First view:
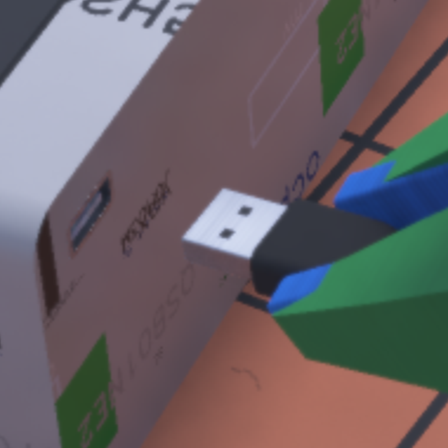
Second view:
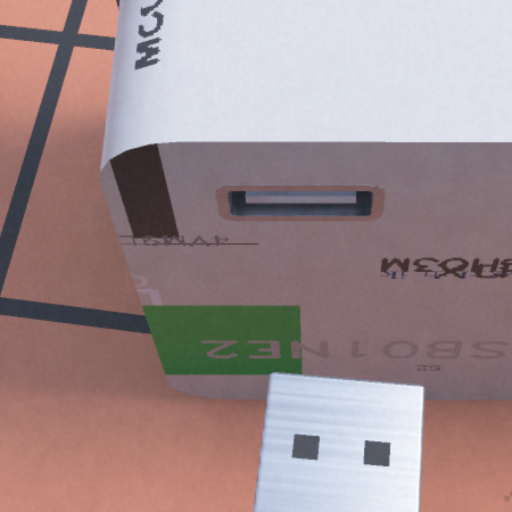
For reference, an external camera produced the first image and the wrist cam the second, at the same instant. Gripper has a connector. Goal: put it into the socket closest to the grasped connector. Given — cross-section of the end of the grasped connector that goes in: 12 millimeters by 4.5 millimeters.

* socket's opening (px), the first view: [90, 214]
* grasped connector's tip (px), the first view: [204, 224]
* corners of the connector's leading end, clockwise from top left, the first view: [222, 187], [227, 210], [184, 261], [180, 238]
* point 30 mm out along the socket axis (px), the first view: [280, 265]
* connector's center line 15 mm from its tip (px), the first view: [294, 250]
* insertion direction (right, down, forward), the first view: [-0.95, -0.25, 0.19]
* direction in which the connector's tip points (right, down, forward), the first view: [-0.92, -0.26, 0.30]
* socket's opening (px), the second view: [300, 203]
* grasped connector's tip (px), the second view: [346, 388]
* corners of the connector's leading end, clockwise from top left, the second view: [269, 370], [425, 383], [421, 405], [271, 392]
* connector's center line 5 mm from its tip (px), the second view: [341, 451]
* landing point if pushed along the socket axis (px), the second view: [344, 202]
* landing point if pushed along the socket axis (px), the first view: [102, 196]
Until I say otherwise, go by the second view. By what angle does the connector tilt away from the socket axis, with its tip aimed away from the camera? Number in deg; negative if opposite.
4
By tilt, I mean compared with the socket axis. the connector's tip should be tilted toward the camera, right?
yes
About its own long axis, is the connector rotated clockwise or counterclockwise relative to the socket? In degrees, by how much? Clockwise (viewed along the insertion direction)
0°
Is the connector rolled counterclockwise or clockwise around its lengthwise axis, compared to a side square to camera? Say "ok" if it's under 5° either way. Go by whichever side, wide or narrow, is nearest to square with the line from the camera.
ok
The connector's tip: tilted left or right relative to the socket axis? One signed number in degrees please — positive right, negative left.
5
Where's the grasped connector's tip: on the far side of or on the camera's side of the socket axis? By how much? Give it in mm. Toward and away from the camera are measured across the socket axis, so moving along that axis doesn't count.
camera's side, 0.2 mm
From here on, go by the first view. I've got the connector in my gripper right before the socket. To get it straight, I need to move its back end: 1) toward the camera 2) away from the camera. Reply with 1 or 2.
2
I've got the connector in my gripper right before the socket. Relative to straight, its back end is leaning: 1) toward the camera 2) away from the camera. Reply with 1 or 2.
1
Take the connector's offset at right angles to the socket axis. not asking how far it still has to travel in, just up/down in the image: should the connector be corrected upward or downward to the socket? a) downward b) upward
a
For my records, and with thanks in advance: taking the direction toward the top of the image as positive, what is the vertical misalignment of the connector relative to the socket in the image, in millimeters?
+2.9 mm
